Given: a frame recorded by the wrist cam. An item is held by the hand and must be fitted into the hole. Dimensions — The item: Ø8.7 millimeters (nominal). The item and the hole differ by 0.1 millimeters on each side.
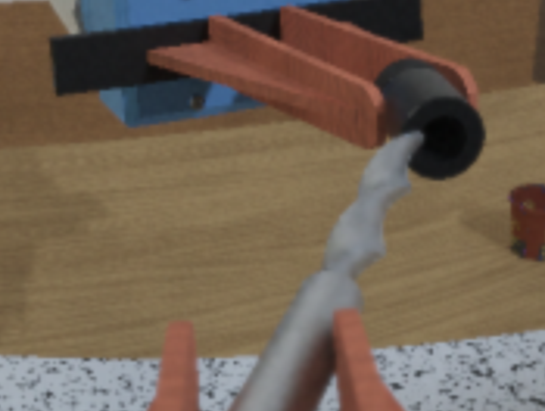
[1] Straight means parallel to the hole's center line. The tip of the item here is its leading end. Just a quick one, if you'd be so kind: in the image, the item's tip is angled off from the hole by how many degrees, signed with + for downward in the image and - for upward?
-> -6°

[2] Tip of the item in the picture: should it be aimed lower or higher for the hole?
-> lower

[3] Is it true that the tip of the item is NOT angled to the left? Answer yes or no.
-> yes

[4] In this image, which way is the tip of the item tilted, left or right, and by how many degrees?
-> Right, 20 degrees

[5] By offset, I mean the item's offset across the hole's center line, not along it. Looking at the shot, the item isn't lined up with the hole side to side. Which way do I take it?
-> Right

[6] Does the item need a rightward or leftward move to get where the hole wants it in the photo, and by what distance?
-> Rightward, 7.6 mm

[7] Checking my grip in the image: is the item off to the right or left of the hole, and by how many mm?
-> Left, 7.6 mm
